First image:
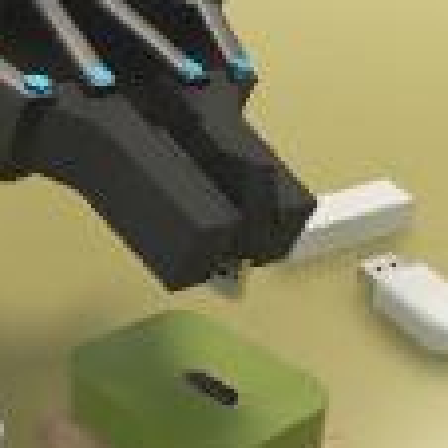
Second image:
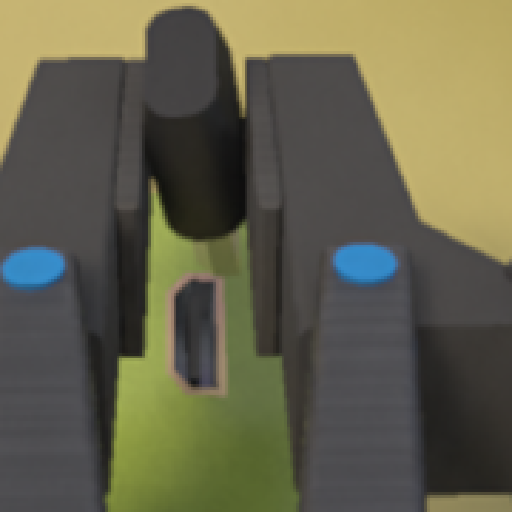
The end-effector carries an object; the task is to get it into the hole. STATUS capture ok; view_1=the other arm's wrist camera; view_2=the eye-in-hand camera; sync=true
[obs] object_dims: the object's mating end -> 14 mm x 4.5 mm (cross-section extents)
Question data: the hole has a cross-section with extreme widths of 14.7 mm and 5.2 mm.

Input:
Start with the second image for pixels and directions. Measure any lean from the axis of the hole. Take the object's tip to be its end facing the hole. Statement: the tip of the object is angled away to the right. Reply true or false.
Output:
true

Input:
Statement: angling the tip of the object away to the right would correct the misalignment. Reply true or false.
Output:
false

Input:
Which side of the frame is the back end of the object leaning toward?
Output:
Left

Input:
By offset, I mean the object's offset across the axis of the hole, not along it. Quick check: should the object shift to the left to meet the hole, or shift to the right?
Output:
It should shift to the left.

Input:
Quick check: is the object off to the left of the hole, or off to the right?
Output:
It's off to the right.

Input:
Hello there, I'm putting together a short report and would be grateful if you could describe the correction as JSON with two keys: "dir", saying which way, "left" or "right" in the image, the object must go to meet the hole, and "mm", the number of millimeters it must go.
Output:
{"dir": "left", "mm": 1}

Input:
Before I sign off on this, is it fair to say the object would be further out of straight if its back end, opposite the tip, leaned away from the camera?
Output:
No

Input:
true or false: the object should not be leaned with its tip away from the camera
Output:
true

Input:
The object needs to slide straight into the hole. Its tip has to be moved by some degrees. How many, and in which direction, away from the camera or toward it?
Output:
2 degrees, toward the camera.
